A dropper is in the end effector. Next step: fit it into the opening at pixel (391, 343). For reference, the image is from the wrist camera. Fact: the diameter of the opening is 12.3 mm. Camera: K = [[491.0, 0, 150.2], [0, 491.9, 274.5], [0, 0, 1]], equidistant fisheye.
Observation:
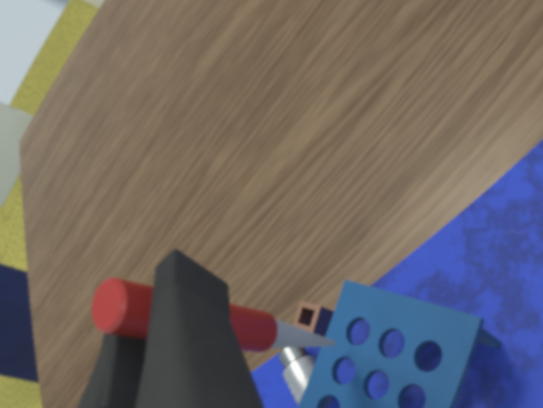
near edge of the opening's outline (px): (403, 347)
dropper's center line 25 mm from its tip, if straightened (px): (297, 331)
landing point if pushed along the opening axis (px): (344, 347)
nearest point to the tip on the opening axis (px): (381, 339)

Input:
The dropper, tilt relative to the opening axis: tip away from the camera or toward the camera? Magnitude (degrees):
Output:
7 degrees away

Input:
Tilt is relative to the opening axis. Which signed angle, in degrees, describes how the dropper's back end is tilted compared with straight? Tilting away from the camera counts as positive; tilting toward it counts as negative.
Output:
-7°

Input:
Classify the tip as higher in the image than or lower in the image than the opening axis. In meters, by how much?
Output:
0.0079 m lower

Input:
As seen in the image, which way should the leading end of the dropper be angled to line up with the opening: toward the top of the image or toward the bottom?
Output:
bottom

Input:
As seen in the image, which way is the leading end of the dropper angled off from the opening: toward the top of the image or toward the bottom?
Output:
top

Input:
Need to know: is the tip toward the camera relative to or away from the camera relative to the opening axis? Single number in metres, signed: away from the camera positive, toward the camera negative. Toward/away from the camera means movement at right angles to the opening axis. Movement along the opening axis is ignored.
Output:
0.0213

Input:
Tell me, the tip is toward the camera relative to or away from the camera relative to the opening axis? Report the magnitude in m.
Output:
0.0213 m away
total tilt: 8 degrees
